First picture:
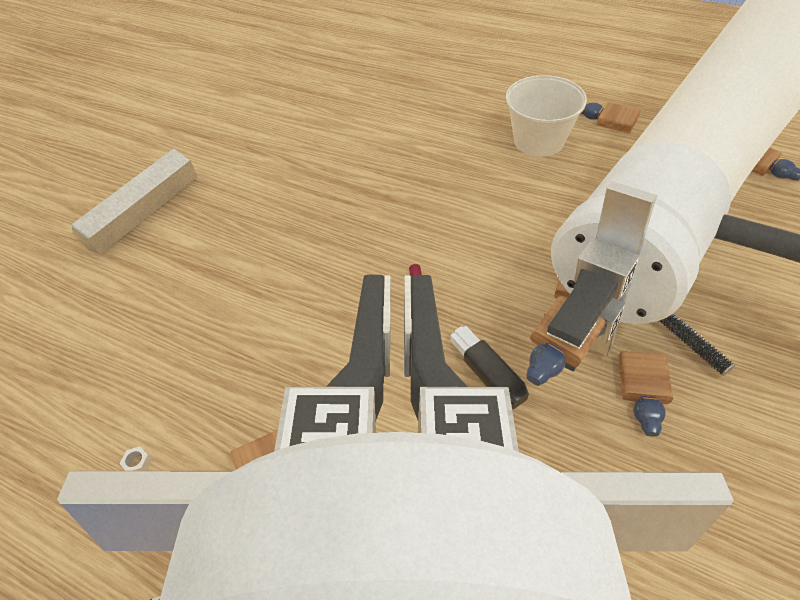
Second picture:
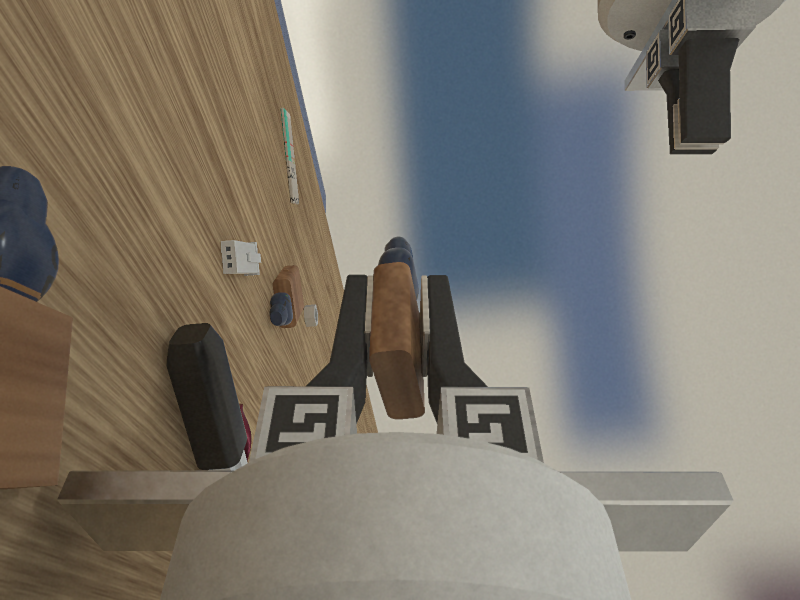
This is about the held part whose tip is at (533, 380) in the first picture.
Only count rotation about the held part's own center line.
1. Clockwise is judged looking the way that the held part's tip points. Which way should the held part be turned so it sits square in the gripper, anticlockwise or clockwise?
clockwise

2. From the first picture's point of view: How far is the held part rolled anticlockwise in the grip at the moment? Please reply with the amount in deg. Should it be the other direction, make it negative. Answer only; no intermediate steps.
-9.9

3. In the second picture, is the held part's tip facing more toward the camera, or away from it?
away

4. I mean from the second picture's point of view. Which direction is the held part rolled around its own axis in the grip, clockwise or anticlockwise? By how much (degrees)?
anticlockwise, 9.9 degrees

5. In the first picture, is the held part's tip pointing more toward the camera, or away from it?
toward

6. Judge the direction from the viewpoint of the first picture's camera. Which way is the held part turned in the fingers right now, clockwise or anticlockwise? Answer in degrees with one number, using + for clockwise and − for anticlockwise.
9.9
